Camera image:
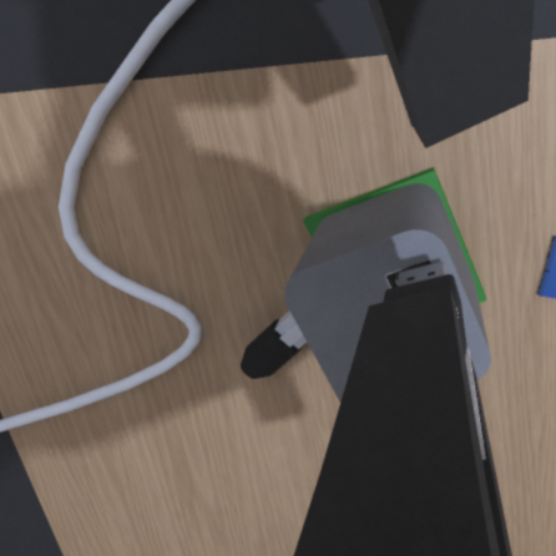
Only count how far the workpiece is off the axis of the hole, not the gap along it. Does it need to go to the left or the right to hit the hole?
left
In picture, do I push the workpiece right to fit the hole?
No
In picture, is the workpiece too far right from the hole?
Yes
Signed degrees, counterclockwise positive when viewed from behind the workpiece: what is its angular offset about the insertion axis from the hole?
-6.1
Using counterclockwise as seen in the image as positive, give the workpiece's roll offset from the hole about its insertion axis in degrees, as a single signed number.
-6.1
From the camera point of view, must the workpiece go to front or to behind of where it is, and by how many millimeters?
To behind, 1.7 mm
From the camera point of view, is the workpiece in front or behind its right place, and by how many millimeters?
In front, 1.7 mm
